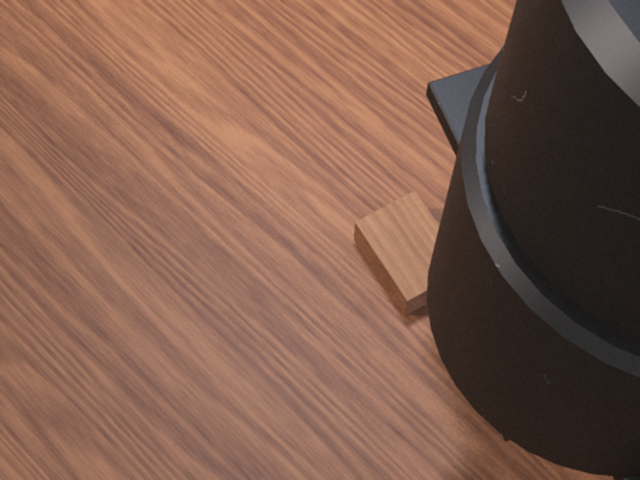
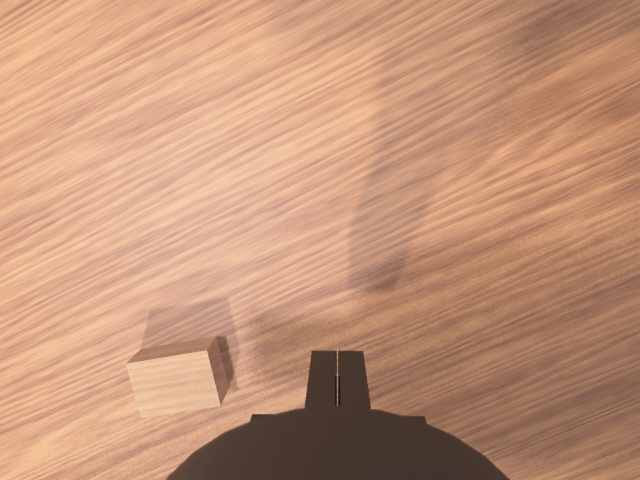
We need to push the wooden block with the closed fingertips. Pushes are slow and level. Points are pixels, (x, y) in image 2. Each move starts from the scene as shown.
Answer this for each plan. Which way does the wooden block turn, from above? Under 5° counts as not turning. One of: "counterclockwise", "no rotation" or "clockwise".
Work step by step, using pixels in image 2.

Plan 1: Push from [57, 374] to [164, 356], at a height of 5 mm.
Center of mass: [179, 376]
Looking along the push, its line passes 8 mm left of the center of mass.
Pushing on the left turns it clockwise.
Answer: clockwise

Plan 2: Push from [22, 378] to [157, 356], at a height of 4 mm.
Center of mass: [179, 376]
Looking along the push, its line passes 9 mm left of the center of mass.
Pushing on the left turns it clockwise.
Answer: clockwise

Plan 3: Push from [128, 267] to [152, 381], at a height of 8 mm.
Center of mass: [179, 376]
Looking along the push, its line passes 10 mm right of the center of mass.
Pushing on the right turns it counterclockwise.
Answer: counterclockwise
